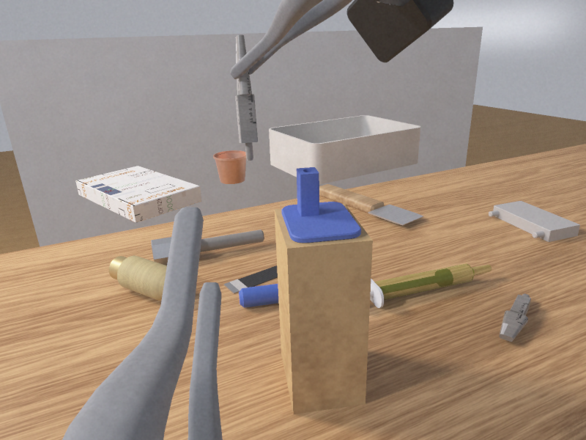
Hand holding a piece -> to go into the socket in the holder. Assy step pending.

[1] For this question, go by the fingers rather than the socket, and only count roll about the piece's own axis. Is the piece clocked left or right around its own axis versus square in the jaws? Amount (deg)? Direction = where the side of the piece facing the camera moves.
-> Can't tell exactly from this view: somewhere between 21 degrees right and 68 degrees right. I'd look again from closer, or from another side.
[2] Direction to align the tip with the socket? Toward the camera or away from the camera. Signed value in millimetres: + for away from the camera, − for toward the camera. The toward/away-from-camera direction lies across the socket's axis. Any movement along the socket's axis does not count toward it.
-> -9
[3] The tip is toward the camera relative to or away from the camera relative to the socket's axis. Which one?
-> Away
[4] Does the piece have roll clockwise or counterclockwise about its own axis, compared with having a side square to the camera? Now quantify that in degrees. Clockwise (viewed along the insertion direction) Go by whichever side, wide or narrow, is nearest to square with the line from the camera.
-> Can't tell exactly from this view: somewhere between 10 degrees clockwise and 36 degrees counterclockwise. I'd look again from closer, or from another side.
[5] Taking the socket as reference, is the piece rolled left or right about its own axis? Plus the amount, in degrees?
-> Can't tell exactly from this view: somewhere between 31 degrees left and 15 degrees right. I'd look again from closer, or from another side.
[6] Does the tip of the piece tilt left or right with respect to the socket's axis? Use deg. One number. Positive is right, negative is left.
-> 2
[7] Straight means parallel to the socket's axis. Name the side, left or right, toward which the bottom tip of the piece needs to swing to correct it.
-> left
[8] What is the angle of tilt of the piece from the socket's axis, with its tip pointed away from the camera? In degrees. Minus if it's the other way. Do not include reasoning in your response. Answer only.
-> -11
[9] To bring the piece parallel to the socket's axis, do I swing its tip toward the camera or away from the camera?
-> Away
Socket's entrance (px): (307, 170)
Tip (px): (250, 160)
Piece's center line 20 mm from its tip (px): (245, 109)
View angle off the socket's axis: 74 degrees
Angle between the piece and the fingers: 59 degrees
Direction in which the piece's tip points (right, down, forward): [0.06, 0.98, 0.21]
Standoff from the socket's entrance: 3 mm
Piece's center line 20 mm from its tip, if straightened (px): (246, 110)
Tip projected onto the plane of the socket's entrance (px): (250, 166)
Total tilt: 11 degrees
